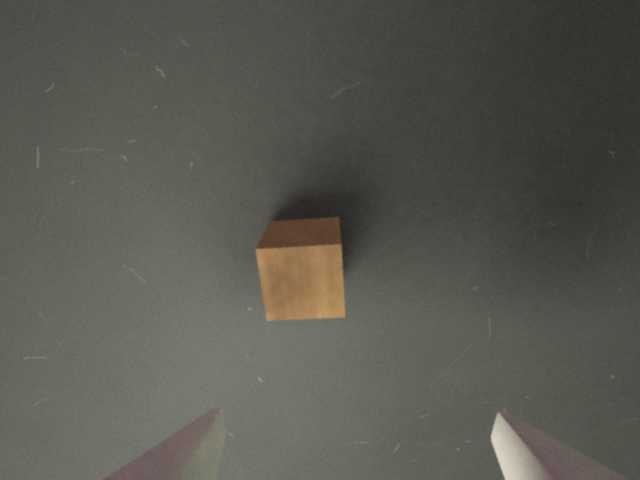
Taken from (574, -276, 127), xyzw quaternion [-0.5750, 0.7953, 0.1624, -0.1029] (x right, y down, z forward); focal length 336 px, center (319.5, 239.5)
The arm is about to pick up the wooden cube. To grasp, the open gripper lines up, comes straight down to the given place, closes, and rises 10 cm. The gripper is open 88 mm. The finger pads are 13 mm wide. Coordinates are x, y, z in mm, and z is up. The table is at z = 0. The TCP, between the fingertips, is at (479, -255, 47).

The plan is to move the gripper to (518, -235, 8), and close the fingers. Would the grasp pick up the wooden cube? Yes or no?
Yes
